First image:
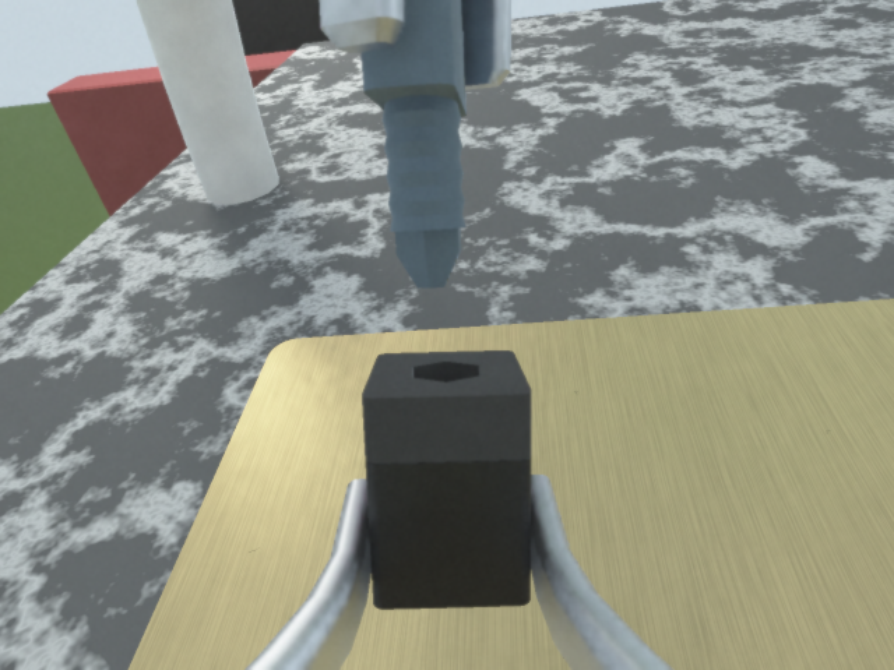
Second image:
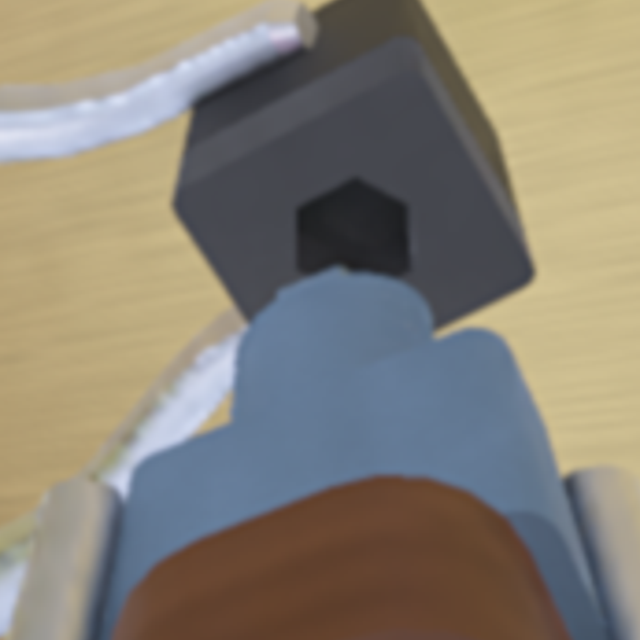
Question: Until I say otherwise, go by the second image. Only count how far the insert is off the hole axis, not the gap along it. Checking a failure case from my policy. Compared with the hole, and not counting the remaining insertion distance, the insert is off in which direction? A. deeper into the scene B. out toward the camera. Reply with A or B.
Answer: B
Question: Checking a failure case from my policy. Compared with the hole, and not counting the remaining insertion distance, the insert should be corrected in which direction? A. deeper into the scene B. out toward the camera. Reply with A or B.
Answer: A
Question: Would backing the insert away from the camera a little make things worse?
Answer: No
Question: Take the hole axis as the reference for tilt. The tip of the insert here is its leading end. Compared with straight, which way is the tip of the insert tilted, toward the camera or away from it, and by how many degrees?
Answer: Away from the camera, 2.4°
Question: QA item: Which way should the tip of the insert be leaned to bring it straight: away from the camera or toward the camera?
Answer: The tip should be leaned 2.4° toward the camera.
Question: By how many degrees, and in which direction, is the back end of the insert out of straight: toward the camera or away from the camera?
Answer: 2.4°, toward the camera
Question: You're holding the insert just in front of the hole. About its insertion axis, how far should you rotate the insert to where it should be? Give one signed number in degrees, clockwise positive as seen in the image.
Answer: -5.7°
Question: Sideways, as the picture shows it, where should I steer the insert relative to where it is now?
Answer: Further right
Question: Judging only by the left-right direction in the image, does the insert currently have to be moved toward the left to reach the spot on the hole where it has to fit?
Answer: No
